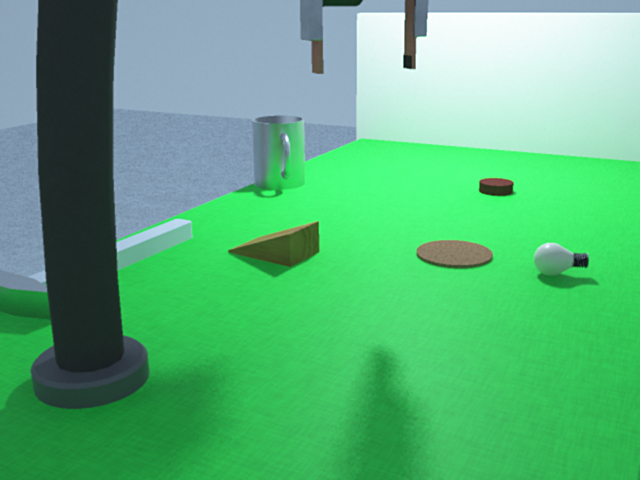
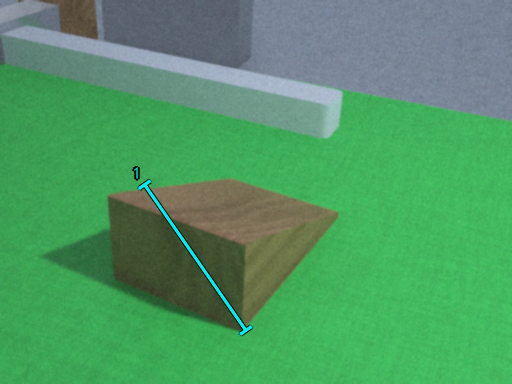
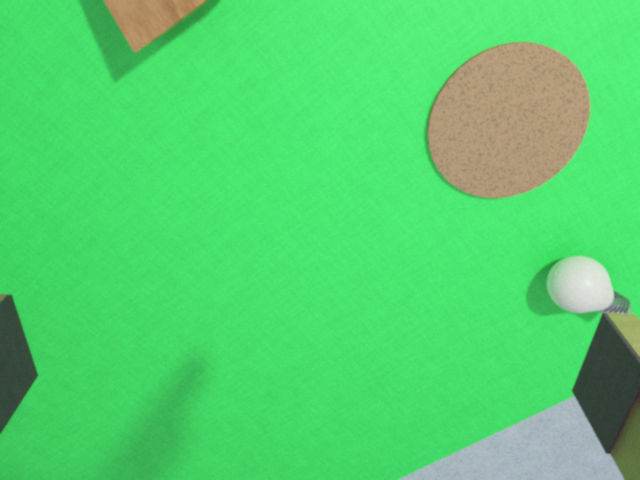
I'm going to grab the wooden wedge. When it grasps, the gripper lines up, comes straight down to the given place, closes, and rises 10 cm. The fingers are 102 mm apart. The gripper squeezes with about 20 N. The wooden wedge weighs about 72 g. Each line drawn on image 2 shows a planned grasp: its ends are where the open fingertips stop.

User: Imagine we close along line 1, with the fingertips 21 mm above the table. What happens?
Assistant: It slips out as the fingers close.
